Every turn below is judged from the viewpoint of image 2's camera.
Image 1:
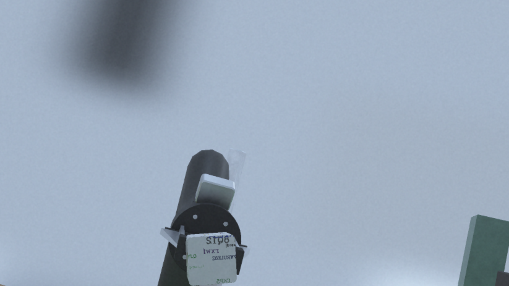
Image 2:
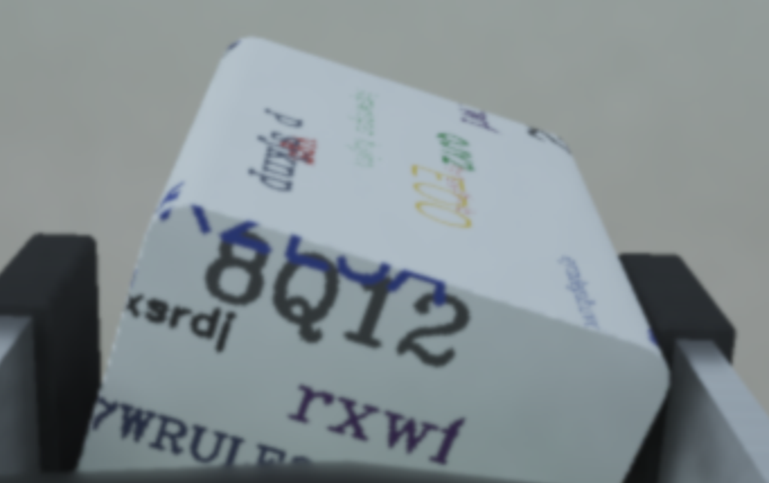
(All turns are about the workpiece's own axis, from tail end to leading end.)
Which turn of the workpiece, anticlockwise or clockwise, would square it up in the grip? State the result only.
anticlockwise

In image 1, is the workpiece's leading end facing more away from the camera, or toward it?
toward

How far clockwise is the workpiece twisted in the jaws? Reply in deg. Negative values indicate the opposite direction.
17
